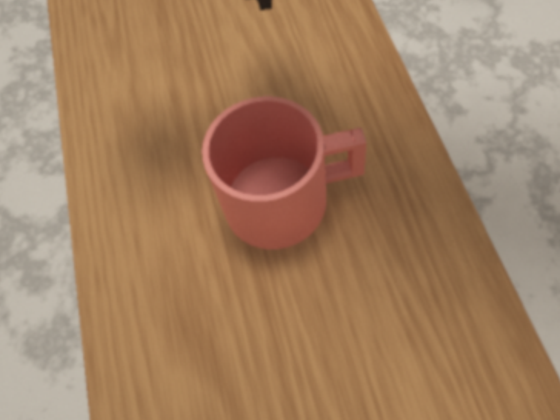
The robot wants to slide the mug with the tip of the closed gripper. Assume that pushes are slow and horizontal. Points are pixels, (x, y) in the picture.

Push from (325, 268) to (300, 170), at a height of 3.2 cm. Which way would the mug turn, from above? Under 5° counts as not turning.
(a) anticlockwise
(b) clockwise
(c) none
a
